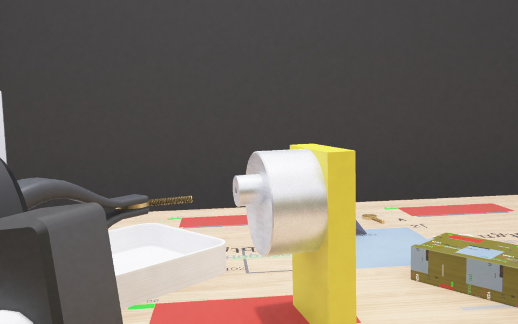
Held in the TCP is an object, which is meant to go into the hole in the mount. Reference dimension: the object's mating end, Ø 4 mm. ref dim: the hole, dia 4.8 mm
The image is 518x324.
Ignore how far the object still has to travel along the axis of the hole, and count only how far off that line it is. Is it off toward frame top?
No
